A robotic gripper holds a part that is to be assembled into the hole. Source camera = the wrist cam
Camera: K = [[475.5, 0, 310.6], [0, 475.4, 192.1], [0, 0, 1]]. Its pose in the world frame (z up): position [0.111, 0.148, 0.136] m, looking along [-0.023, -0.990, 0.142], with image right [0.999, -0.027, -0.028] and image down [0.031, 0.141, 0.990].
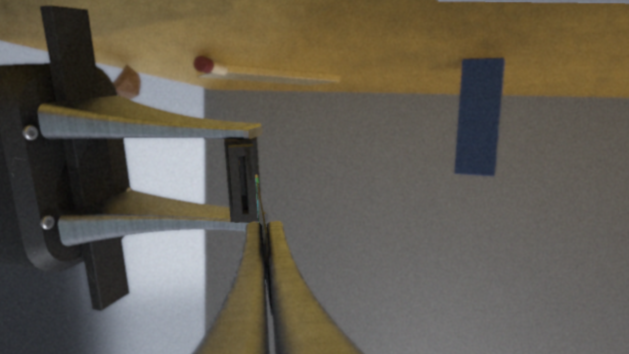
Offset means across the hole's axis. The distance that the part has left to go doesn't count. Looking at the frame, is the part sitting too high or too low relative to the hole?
Too low
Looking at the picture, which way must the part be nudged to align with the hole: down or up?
Up
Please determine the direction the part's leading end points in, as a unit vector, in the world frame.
[-0.18, -0.98, -0.11]
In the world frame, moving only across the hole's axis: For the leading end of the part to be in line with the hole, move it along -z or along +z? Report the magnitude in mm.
-z, 3.1 mm
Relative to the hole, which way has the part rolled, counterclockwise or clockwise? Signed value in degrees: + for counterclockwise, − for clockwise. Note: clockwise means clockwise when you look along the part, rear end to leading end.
0
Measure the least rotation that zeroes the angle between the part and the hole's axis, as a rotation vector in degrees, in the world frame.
[0, 0, 1]
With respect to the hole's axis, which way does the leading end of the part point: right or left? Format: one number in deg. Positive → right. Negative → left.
-1
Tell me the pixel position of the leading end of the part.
(258, 203)
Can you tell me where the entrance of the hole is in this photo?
(243, 185)
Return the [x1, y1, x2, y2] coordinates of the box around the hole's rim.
[238, 155, 248, 213]
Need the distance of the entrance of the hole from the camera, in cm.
15.6 cm
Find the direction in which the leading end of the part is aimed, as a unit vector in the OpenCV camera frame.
[-0.15, -0.25, 0.96]
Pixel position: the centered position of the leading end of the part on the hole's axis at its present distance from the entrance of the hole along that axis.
(243, 193)
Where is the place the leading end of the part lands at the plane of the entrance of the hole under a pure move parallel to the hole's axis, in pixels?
(257, 194)
